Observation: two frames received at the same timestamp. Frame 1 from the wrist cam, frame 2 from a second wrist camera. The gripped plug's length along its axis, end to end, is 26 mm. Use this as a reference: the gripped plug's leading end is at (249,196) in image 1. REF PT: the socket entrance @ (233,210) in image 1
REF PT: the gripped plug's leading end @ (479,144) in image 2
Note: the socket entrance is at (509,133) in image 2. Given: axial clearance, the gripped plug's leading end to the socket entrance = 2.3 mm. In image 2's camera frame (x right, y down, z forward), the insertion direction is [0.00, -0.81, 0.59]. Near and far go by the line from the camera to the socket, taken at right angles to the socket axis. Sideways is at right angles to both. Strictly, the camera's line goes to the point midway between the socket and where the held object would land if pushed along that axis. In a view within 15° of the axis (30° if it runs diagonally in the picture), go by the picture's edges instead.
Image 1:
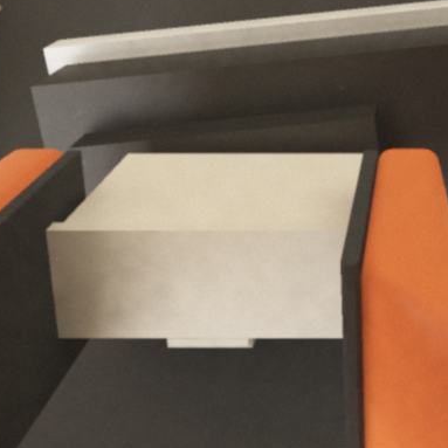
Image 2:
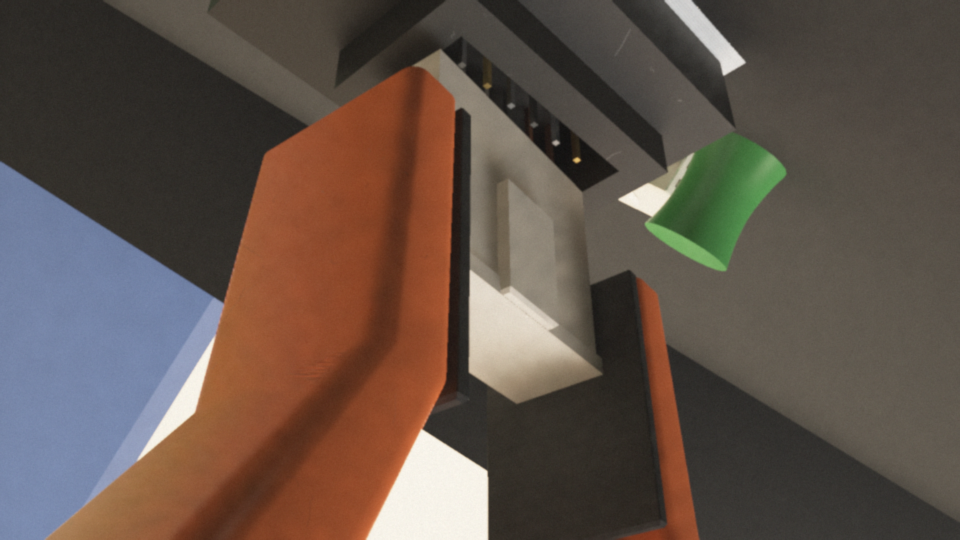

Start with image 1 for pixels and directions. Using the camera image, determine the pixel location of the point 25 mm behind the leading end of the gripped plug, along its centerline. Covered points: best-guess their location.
(207,280)

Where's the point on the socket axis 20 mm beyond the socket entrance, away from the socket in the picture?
(199,276)

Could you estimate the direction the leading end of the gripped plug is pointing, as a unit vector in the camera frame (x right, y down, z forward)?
[0.00, -0.31, 0.95]

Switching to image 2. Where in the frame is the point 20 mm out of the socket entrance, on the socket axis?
(513,267)

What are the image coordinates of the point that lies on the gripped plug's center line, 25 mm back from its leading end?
(478,323)

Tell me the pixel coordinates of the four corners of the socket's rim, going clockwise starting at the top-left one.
(388,90), (461,36), (619,171), (548,210)

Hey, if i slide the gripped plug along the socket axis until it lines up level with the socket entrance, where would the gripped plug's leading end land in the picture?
(479,131)

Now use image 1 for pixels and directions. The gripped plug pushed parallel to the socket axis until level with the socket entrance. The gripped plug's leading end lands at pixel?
(252,190)

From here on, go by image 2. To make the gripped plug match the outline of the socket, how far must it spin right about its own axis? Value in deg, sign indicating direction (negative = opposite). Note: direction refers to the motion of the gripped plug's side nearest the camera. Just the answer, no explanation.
-6

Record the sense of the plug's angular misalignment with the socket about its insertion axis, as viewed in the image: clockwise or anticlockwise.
clockwise

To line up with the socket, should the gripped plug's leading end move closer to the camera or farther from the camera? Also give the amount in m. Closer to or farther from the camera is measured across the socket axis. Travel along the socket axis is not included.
Farther, 0.0004 m

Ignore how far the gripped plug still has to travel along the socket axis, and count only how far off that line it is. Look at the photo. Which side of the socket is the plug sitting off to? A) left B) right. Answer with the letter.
A

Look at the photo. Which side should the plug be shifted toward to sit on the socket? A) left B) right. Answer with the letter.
B

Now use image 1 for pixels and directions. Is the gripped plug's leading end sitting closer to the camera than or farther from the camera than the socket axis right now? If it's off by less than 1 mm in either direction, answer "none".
Closer

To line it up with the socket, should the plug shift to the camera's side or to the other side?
the other side
